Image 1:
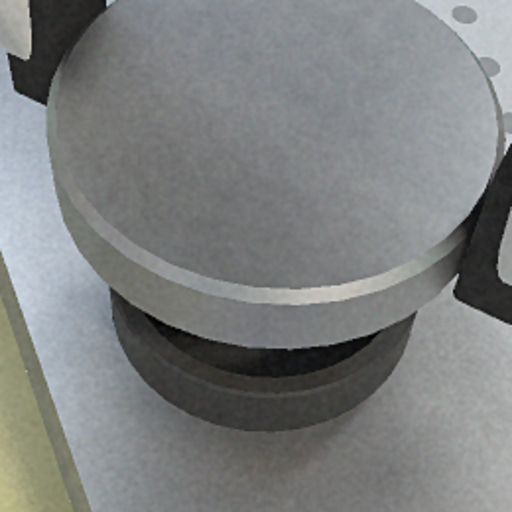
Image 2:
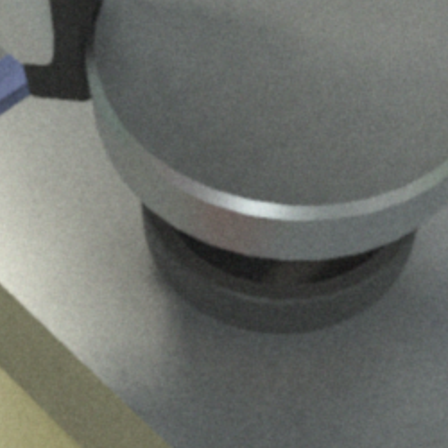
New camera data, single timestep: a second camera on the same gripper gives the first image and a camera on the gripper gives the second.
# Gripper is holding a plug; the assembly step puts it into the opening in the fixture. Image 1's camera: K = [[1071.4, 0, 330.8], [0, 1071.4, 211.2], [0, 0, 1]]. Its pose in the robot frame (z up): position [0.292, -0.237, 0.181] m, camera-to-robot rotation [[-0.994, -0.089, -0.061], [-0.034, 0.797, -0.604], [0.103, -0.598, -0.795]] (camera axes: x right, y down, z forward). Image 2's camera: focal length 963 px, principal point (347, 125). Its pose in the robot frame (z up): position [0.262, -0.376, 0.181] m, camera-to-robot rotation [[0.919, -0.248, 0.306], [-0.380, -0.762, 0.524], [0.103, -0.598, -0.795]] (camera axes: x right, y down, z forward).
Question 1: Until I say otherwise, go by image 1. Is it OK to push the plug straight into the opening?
Yes. It's lined up and straight, so guide it straight in.
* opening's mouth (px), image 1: (268, 253)
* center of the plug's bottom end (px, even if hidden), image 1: (267, 252)
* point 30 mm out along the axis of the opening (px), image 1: (285, 79)
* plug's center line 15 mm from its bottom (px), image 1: (274, 174)
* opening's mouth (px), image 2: (284, 172)
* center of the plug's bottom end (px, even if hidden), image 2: (286, 171)
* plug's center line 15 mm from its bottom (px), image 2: (292, 100)
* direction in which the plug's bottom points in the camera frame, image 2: [-0.10, 0.60, 0.79]
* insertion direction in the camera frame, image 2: [-0.10, 0.60, 0.79]
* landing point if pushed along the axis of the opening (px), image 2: (286, 171)
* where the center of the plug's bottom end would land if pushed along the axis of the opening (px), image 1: (266, 253)
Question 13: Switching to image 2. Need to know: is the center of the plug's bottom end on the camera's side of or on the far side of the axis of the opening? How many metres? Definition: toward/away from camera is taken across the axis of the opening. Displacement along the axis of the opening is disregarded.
0.0001 m to the far side
